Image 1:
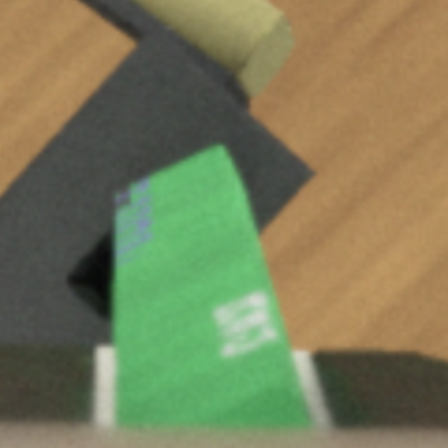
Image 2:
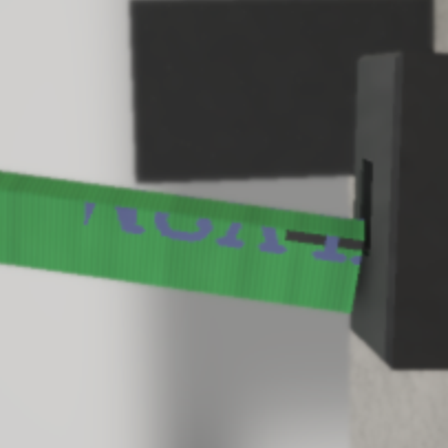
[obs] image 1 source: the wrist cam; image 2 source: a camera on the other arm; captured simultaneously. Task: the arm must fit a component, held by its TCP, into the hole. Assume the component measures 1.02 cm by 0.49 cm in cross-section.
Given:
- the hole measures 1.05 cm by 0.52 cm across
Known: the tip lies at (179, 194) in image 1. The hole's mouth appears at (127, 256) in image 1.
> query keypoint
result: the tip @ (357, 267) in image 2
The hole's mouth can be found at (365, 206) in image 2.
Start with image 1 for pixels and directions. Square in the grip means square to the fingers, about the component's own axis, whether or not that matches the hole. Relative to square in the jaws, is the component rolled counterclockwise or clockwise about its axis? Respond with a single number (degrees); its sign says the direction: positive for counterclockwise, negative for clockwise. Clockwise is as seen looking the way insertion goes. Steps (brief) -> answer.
Across its tip, its midline runs from (125, 220) to (234, 168)
Square in the fingers, that would run from (119, 193) to (240, 195)
So it's rolled about 27° counterclockwise
=> 27

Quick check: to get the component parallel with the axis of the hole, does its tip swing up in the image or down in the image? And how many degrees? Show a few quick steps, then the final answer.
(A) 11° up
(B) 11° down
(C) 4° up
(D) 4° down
Tip at (179, 194)
50 mm back along its center line: (198, 327)
If it were straight, that would be at (159, 176)
The difference has a component of 151.6 px down in the image
At about 15.72 px/mm, that's 151.6 / 15.72 = 9.6 mm
Its rear end leans asin(9.6 / 50) = 11° that way, so its tip points up in the image
=> B

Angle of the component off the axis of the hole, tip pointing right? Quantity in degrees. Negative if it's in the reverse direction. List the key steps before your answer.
Tip at (179, 194)
50 mm back along its center line: (198, 327)
If it were straight, that would be at (159, 176)
The difference has a component of 38.6 px right
At about 15.68 px/mm, that's 38.6 / 15.68 = 2.5 mm
Its rear end leans asin(2.5 / 50) = 3° that way, so its tip points left
=> -3

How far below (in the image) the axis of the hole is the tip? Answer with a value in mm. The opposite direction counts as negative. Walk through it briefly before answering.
Tip at (179, 194), hole at (127, 256)
Gap along the axis ≈ 0.8 mm
Pushed straight in, it lands at (180, 194)
Its miss has a component of 61.9 px up in the image
Scale that way ≈ 11.86 px/mm
Offset = 61.9 / 11.86 = 5.2 mm
=> -5.2

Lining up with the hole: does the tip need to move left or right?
left

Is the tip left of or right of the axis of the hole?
right

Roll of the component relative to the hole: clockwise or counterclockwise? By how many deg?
clockwise, 22°

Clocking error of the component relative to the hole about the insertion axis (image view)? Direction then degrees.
CW 22 deg
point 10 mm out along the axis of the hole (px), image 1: (121, 256)
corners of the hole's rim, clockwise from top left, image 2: (362, 158), (372, 161), (369, 255), (359, 249)
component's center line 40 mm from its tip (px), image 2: (11, 218)
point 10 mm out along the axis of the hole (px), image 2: (278, 205)
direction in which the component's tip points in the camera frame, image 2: [0.99, 0.14, -0.05]
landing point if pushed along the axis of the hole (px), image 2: (364, 267)
